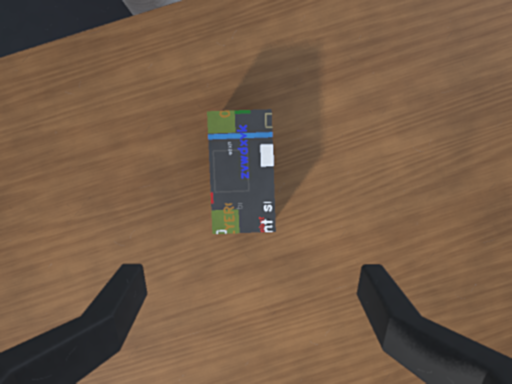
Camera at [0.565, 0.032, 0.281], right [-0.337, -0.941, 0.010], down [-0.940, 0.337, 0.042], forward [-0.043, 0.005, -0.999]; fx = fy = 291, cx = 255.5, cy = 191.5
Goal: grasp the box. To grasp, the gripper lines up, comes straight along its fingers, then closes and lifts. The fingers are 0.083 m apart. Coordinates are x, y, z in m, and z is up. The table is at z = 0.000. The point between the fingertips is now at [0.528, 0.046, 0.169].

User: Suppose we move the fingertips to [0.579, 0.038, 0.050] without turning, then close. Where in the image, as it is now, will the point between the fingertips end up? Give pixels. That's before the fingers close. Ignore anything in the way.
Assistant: [240, 164]

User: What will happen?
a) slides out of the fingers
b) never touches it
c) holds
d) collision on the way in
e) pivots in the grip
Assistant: b
